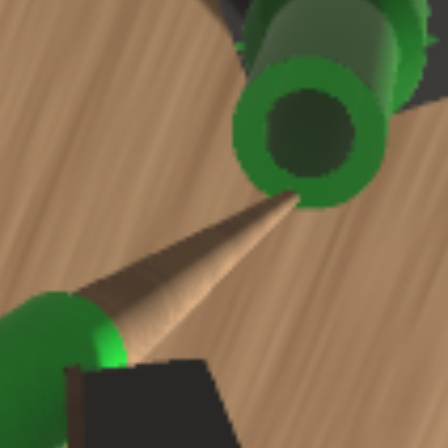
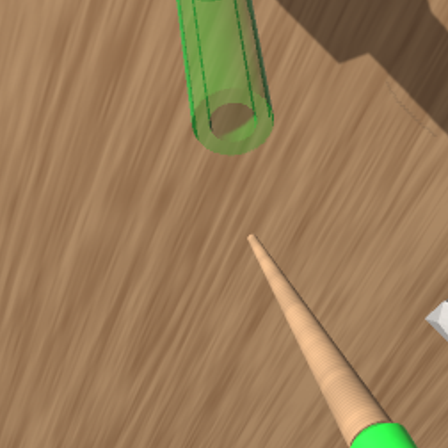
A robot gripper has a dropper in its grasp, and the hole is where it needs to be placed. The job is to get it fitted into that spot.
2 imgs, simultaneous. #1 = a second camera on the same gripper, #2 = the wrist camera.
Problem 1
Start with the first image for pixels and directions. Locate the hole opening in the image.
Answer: (308, 133)
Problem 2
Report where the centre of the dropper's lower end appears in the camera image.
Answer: (289, 197)
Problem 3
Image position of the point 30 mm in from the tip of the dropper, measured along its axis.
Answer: (92, 338)
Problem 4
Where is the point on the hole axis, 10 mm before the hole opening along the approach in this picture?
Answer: (300, 162)
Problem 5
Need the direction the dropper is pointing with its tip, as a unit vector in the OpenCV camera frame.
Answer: [0.46, -0.08, 0.89]
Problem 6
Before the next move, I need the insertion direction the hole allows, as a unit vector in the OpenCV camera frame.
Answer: [0.20, -0.04, 0.98]
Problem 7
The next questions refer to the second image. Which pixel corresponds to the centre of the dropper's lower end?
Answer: (251, 237)
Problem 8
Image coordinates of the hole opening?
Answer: (233, 122)
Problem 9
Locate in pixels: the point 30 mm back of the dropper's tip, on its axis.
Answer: (362, 421)
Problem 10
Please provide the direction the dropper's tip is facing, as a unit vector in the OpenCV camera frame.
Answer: [-0.41, -0.73, 0.55]
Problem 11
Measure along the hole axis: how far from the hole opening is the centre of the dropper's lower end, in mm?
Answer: 20.6 mm
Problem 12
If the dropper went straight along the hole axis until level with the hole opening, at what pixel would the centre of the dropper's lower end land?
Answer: (233, 122)
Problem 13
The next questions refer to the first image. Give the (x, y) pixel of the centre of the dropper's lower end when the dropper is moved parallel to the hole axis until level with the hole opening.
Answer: (307, 133)
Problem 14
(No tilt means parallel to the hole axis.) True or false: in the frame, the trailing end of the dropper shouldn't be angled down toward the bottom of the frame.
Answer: True
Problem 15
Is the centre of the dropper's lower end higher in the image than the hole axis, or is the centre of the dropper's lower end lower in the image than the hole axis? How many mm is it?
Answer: 0.0 mm
